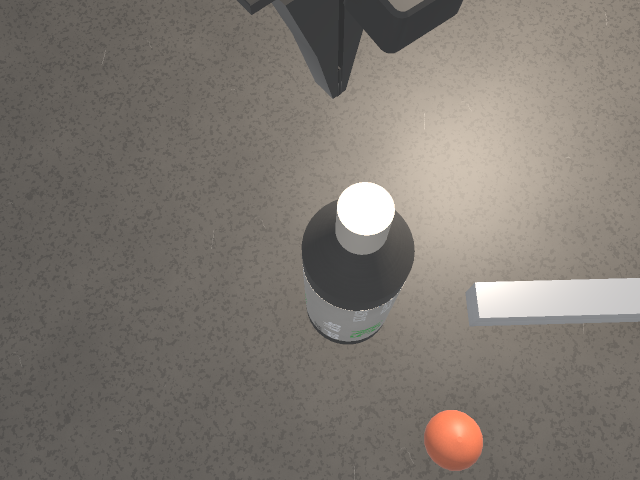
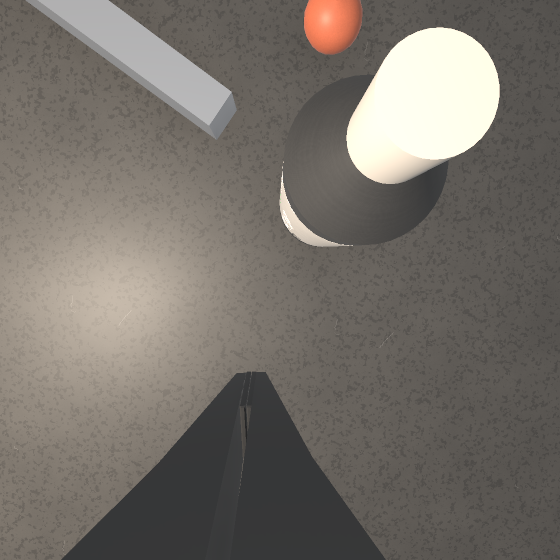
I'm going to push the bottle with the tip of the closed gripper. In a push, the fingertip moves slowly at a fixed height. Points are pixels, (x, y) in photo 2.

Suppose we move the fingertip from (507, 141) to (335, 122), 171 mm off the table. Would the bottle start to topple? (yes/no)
yes
